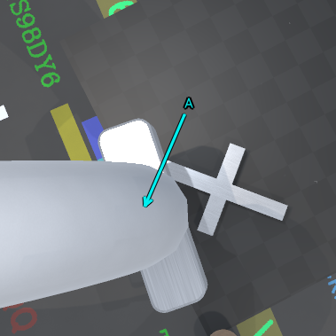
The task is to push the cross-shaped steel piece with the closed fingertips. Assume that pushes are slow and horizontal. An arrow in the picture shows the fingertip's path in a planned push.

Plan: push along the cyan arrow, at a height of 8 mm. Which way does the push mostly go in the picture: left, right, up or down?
down

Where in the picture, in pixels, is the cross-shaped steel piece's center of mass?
(221, 189)

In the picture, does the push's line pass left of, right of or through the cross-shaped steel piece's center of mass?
Left of it

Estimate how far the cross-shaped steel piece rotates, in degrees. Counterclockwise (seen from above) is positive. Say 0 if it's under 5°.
35
